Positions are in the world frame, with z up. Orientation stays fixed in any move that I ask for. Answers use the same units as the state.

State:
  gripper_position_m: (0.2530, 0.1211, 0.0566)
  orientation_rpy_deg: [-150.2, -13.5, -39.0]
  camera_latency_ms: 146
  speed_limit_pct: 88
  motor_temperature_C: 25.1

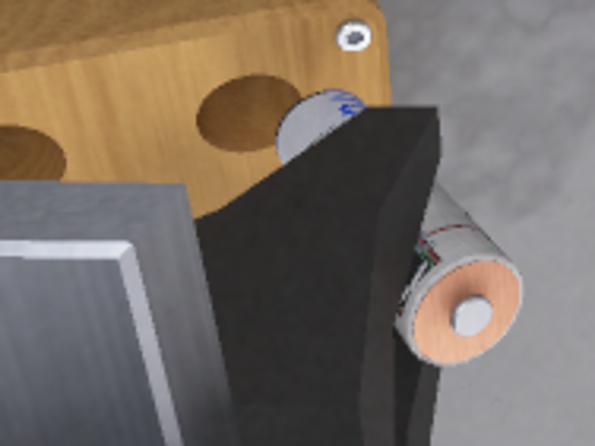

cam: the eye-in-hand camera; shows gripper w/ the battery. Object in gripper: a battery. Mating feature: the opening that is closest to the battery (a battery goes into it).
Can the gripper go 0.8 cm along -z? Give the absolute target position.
(0.2530, 0.1211, 0.0486)

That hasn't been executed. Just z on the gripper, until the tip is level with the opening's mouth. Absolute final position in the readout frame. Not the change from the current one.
(0.2530, 0.1211, 0.0486)
